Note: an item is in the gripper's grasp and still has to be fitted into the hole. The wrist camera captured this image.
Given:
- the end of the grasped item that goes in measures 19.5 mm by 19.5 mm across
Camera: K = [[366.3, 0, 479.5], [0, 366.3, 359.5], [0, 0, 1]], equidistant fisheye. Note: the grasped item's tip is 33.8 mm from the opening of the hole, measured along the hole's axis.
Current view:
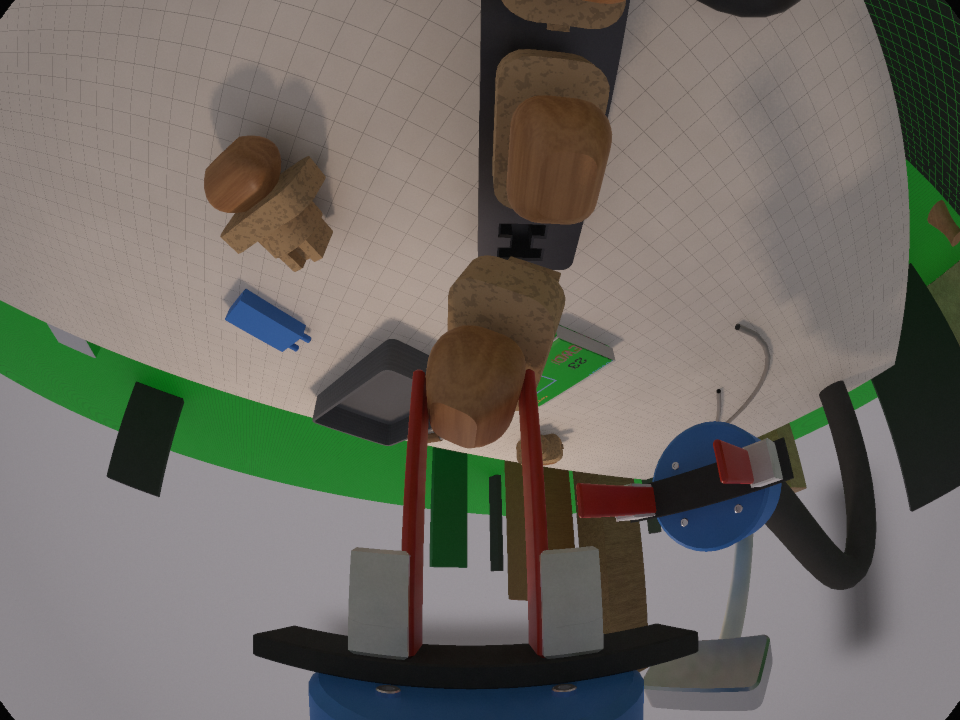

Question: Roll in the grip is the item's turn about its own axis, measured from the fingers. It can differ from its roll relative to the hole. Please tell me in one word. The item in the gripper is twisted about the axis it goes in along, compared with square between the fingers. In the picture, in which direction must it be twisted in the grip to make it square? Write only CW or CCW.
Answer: CCW
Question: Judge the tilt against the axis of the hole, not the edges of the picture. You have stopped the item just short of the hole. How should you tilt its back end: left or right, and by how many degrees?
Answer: Right, 22°
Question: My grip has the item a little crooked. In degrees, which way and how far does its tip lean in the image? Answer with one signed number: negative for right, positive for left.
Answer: -22°
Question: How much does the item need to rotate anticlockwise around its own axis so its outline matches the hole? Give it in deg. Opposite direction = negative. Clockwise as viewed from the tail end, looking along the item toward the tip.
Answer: 2
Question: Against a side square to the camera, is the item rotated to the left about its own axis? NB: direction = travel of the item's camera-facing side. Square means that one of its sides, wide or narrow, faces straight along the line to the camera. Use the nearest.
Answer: yes
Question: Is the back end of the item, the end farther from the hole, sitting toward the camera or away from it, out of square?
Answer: Toward the camera
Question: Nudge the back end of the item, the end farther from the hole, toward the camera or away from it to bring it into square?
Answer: Away from it
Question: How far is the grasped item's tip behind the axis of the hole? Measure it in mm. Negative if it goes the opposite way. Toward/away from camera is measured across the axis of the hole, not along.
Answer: -8
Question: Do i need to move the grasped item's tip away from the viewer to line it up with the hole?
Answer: yes
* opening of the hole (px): [521, 243]
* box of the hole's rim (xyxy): [499, 225, 545, 259]
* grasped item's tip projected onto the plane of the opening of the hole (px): [523, 229]
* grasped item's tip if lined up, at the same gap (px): [529, 297]
